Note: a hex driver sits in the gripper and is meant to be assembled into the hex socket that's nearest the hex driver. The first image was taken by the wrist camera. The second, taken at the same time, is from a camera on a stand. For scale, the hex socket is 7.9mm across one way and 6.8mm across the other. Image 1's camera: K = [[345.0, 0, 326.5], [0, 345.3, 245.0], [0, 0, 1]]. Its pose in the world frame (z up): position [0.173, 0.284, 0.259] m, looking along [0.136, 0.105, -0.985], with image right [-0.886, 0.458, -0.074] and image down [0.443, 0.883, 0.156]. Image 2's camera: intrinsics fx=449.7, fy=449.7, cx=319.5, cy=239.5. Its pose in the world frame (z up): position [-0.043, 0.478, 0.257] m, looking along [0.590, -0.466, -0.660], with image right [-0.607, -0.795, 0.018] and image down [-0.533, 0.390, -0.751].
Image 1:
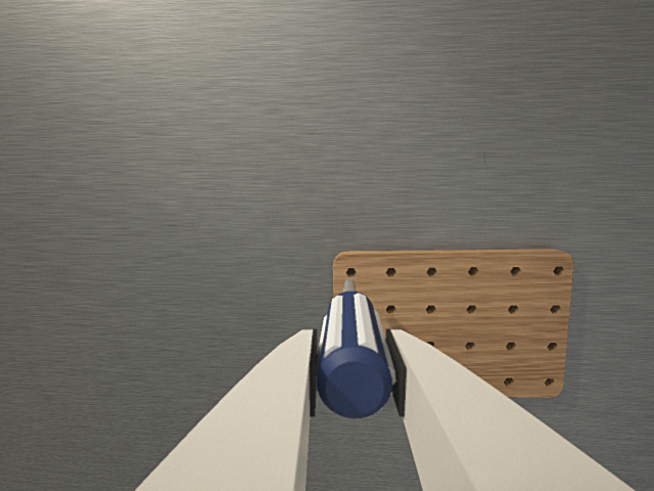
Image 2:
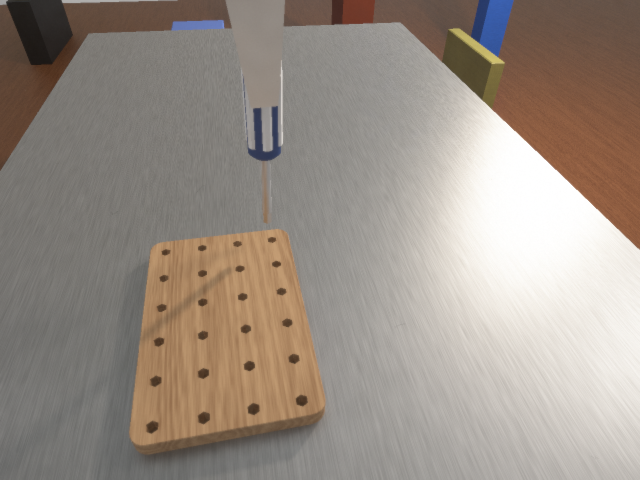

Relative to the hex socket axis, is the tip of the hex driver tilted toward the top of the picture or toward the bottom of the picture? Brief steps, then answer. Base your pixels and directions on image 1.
Tip at (349, 283)
50 mm back along its center line: (350, 304)
If it were straight, that would be at (348, 307)
The difference has a component of 2.4 px toward the top of the picture
At about 1.78 px/mm, that's 2.4 / 1.78 = 1.3 mm
Its rear end leans asin(1.3 / 50) = 1° that way, so its tip points toward the bottom of the picture
Answer: Down
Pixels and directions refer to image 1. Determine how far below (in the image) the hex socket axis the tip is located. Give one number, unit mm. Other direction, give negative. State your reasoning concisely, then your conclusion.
Tip at (349, 283), hex socket at (351, 272)
Gap along the axis ≈ 19.3 mm
Pushed straight in, it lands at (349, 276)
Its miss has a component of 3.4 px toward the bottom of the picture
Scale that way ≈ 1.32 px/mm
Offset = 3.4 / 1.32 = 2.6 mm
Answer: 2.6
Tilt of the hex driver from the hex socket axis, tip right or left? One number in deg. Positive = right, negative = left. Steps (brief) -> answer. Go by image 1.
Tip at (349, 283)
50 mm back along its center line: (350, 304)
If it were straight, that would be at (348, 307)
The difference has a component of 1.9 px right
At about 1.86 px/mm, that's 1.9 / 1.86 = 1.0 mm
Its rear end leans asin(1.0 / 50) = 1° that way, so its tip points left
Answer: -1
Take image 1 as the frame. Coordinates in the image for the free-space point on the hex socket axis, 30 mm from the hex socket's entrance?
(350, 283)
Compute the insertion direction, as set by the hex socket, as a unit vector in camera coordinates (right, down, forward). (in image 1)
[0.07, -0.16, 0.99]
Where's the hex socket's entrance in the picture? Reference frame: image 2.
(271, 239)
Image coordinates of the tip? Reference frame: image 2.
(267, 221)
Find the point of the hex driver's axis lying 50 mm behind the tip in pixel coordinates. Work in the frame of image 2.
(265, 168)
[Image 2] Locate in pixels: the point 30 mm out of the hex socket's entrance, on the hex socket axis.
(269, 211)
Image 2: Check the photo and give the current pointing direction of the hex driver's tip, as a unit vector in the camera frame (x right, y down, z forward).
[-0.05, 0.74, 0.67]
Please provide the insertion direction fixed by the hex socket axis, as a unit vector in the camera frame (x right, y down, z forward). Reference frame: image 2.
[-0.02, 0.75, 0.66]
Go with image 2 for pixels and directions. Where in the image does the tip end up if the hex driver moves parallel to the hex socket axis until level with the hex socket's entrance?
(268, 239)
